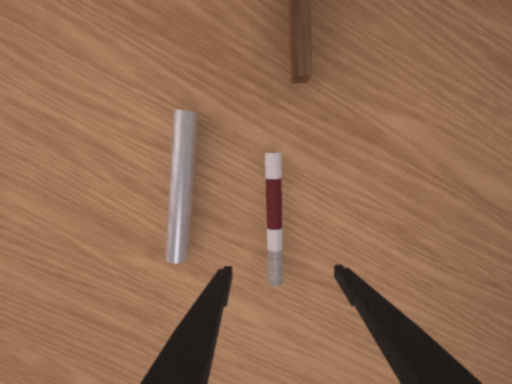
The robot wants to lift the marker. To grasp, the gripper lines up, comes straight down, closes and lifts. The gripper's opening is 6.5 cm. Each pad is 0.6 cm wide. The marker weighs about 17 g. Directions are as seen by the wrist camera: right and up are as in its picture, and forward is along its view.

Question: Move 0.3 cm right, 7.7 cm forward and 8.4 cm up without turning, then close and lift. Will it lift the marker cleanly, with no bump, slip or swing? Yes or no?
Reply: Yes

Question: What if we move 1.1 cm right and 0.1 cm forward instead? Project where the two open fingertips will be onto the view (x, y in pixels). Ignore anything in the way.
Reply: (249, 271) and (349, 270)

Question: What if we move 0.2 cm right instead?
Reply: (236, 271) and (337, 270)
